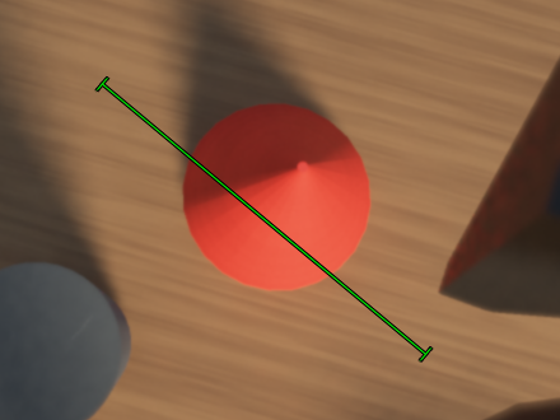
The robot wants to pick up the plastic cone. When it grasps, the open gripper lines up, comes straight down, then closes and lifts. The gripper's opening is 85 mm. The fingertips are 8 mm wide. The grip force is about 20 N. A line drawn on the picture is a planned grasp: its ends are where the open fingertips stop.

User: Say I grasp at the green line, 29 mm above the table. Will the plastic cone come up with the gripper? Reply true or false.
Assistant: false
